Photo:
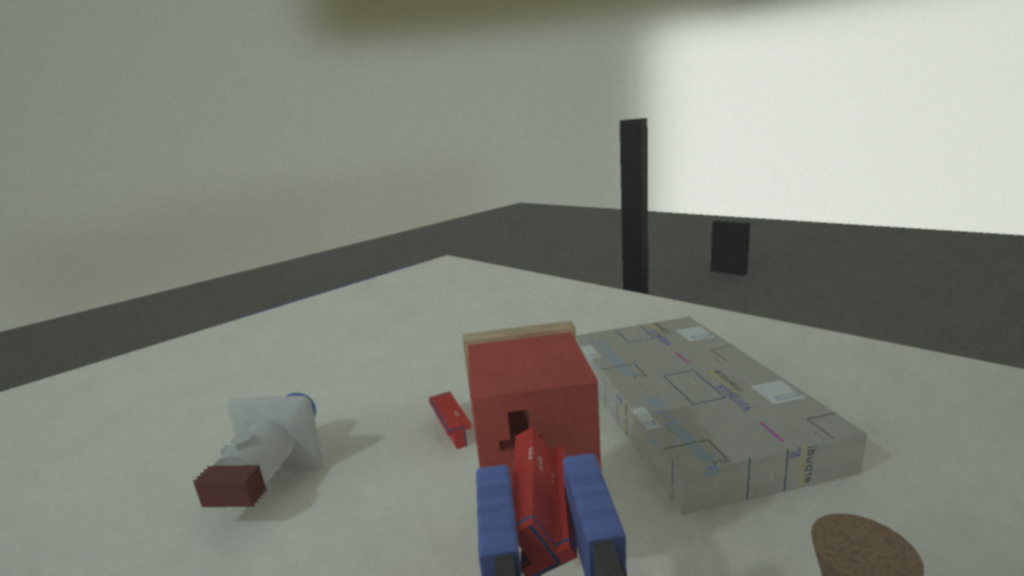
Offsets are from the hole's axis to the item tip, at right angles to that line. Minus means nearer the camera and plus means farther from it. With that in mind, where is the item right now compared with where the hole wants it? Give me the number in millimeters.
+4.4 mm
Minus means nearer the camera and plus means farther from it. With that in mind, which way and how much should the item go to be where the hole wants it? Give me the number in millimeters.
-4.4 mm
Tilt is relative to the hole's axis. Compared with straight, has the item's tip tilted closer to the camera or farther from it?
Farther from the camera.
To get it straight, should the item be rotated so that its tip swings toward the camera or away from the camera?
Toward the camera
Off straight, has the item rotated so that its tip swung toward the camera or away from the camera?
Away from the camera
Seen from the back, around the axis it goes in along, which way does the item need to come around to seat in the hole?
Clockwise
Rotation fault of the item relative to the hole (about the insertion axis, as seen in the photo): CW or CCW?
CCW
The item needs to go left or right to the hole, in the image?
Left
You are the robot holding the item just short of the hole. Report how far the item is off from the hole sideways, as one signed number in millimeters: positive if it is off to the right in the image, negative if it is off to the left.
+3.9 mm
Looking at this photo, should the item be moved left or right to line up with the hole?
It should be moved left.
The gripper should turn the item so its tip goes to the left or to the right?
So the tip goes to the left.
